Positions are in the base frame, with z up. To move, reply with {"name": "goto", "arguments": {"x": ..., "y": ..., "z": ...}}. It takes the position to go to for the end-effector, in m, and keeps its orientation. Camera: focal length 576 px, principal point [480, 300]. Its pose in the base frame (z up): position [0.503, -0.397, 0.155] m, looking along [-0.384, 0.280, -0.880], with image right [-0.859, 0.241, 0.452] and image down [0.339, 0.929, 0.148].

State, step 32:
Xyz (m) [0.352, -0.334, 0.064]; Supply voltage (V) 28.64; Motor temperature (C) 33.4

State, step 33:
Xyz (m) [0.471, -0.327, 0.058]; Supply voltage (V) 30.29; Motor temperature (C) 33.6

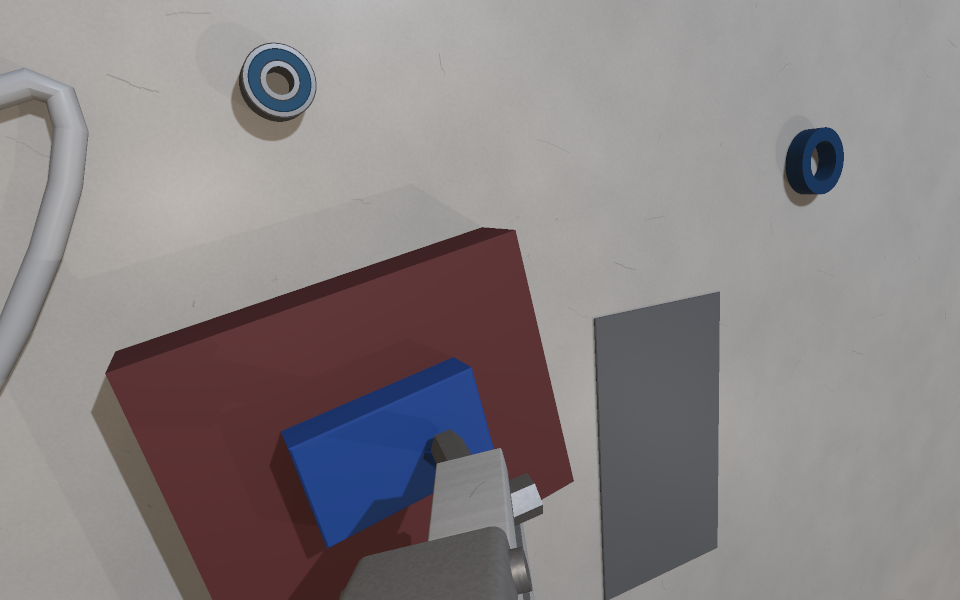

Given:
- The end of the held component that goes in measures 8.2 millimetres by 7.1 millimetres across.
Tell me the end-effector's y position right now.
-0.327

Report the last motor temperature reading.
33.6 C

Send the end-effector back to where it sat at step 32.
{"name": "goto", "arguments": {"x": 0.352, "y": -0.334, "z": 0.064}}

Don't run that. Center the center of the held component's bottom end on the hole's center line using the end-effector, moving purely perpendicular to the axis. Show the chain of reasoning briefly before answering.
Now at [0.471, -0.327, 0.058]
Move by [0.001, 0.003, 0.000]
x: 0.471 + 0.001 = 0.472
y: -0.327 + 0.003 = -0.324
z: 0.058 + 0.000 = 0.058
Final answer: {"name": "goto", "arguments": {"x": 0.472, "y": -0.324, "z": 0.058}}
